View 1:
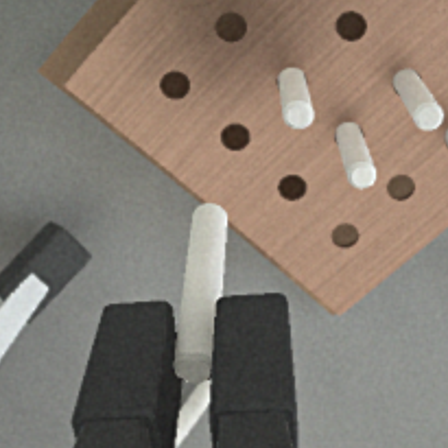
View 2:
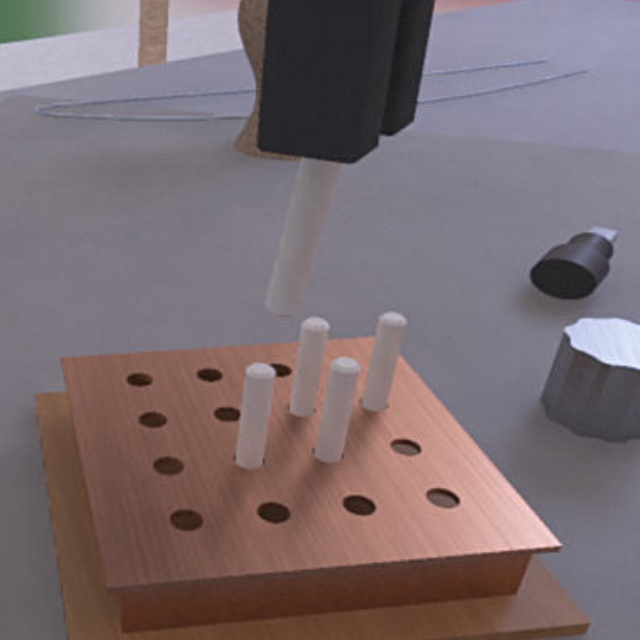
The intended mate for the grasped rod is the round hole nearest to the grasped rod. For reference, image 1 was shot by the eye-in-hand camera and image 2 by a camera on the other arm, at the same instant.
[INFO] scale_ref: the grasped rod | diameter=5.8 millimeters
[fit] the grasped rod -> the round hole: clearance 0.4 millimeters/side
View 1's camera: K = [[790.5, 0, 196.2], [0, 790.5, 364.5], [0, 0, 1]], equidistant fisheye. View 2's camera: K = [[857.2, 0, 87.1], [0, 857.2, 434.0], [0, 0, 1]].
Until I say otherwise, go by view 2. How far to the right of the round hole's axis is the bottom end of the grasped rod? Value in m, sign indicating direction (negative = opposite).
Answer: -0.004

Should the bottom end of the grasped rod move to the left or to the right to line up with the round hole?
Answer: Right

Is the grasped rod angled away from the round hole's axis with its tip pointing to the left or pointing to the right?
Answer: Left

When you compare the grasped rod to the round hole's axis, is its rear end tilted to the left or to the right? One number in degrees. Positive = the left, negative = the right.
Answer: -6.1

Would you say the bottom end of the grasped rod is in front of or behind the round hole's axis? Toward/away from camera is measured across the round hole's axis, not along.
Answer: In front

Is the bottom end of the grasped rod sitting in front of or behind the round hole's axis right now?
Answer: In front

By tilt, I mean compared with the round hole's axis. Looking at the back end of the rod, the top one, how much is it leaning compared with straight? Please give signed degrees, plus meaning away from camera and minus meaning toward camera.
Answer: -3.8°

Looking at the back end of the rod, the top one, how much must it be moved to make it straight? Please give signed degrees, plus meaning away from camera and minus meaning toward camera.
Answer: +3.8°
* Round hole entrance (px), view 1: (235, 137)
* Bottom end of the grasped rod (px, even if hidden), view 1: (210, 215)
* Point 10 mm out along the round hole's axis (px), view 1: (234, 153)
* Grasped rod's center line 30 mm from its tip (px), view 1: (198, 333)
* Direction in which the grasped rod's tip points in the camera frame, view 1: [0.07, -0.69, 0.72]
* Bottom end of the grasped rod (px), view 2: (281, 309)
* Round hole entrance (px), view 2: (273, 512)
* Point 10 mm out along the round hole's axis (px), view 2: (280, 472)
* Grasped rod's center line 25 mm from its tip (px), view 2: (319, 166)
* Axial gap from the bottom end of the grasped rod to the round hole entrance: 0.045 m
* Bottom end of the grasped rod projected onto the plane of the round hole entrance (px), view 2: (252, 516)
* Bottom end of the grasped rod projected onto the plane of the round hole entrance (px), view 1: (218, 125)

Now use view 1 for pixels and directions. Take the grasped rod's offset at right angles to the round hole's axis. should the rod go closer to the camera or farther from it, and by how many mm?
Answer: farther from the camera, 2 mm

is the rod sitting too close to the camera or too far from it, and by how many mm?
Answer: too close to the camera, 2 mm
